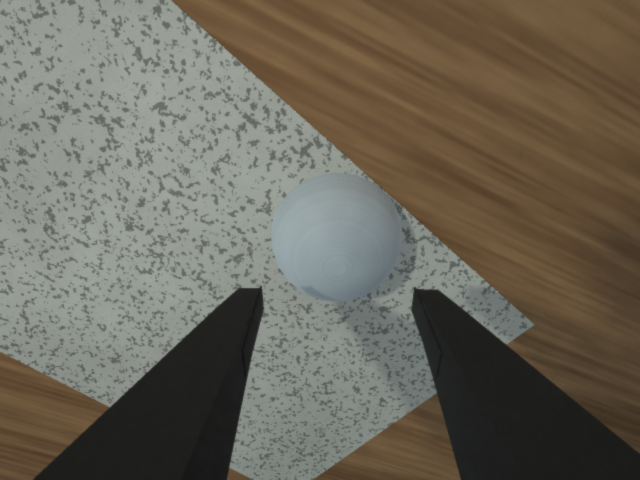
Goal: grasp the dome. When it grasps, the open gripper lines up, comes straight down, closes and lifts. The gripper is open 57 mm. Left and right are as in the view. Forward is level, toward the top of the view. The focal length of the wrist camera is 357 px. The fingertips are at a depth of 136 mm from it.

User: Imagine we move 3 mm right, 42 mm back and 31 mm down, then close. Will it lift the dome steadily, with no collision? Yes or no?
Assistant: No
